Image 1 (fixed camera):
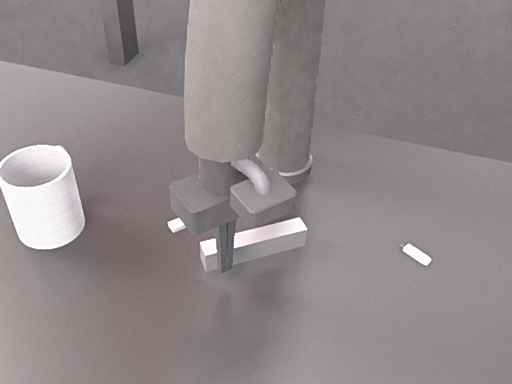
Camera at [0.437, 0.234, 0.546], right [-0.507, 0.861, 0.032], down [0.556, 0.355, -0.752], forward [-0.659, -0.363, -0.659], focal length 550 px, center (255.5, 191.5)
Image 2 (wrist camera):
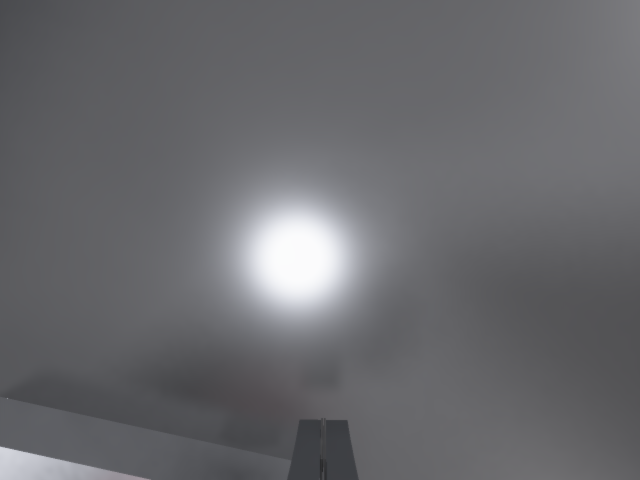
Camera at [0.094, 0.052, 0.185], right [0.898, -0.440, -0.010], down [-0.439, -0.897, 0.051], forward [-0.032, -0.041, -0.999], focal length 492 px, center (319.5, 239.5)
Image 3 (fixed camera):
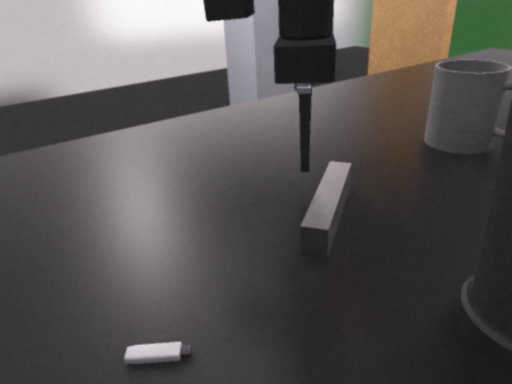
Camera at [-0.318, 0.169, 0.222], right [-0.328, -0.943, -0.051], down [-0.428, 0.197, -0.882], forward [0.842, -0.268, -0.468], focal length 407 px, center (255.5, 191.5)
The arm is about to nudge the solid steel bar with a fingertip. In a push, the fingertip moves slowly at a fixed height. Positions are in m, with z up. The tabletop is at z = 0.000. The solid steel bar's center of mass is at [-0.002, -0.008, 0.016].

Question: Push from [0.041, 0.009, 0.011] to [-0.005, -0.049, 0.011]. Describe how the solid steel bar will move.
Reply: It slides, and turns clockwise by about 40° (seen from above).
